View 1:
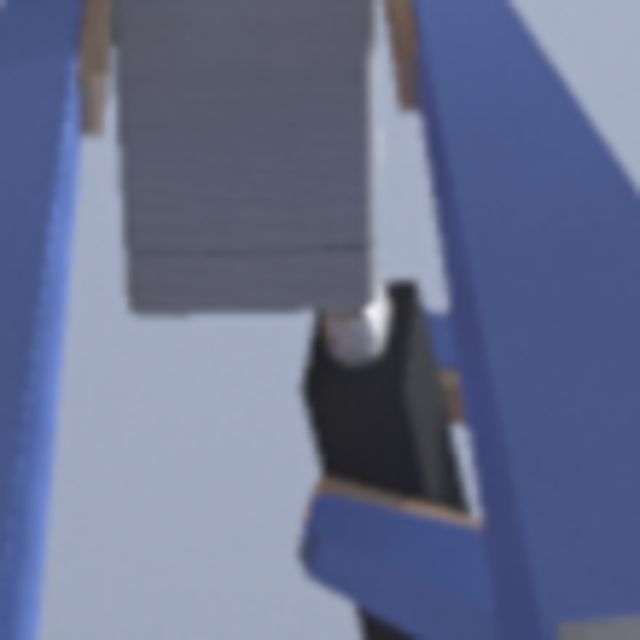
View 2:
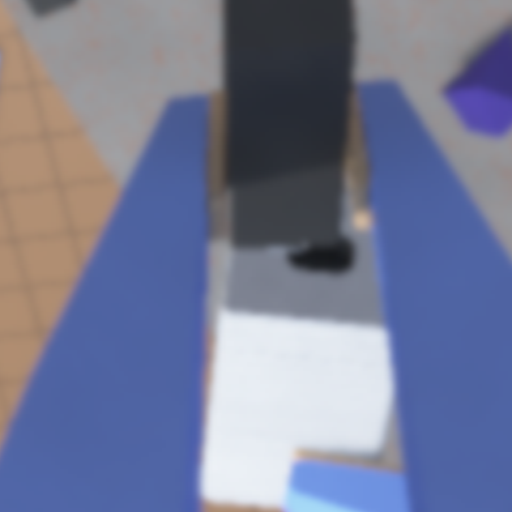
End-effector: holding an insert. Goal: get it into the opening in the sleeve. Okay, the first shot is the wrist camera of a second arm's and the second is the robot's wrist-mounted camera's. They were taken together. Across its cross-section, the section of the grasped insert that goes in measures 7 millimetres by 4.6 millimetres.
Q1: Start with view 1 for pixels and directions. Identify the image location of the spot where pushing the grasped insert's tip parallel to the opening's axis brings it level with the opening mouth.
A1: [348, 177]

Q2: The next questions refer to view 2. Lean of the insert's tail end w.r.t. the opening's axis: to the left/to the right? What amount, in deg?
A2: Left, 3°

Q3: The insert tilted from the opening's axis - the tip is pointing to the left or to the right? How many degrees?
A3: Right, 3°

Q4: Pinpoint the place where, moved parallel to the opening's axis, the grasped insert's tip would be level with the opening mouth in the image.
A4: [274, 299]

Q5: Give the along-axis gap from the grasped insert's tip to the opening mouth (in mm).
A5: 12.1 mm

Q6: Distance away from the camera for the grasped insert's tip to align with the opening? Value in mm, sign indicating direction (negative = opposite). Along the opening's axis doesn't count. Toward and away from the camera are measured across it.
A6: 7.5

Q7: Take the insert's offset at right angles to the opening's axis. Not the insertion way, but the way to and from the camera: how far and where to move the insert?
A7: 7.5 mm farther from the camera

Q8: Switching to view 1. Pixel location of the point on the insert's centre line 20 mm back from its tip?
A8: [389, 454]

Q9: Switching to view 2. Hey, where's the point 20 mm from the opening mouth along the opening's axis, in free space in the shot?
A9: [339, 138]

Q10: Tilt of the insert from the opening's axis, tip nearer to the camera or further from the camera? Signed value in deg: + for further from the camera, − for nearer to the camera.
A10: 10

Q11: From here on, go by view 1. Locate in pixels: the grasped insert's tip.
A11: [350, 291]

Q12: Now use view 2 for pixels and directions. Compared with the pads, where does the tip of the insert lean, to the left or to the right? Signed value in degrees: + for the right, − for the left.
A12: -2

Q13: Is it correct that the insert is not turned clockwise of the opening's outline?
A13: Yes

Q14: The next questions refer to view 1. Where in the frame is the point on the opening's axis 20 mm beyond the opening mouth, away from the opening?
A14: [267, 409]

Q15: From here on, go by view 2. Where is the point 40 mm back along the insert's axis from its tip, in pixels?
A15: [288, 12]

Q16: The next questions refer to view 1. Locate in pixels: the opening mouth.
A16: [261, 219]

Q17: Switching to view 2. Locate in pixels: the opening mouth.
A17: [321, 251]

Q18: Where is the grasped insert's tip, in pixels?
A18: [283, 231]

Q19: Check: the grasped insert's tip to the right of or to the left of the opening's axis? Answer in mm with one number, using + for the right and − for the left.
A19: -4.7

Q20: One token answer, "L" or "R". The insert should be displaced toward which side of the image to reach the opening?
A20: R

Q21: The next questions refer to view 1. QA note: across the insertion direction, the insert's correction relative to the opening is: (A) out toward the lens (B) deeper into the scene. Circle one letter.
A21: A

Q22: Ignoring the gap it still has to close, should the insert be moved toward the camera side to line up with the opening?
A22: Yes
